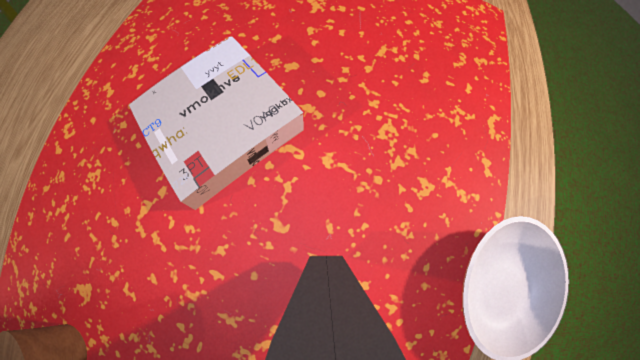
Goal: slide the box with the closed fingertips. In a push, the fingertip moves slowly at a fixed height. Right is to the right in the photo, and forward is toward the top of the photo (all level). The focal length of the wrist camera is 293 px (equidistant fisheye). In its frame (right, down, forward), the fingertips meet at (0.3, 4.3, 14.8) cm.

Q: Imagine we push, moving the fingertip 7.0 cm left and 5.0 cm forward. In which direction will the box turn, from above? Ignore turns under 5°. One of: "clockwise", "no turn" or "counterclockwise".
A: clockwise
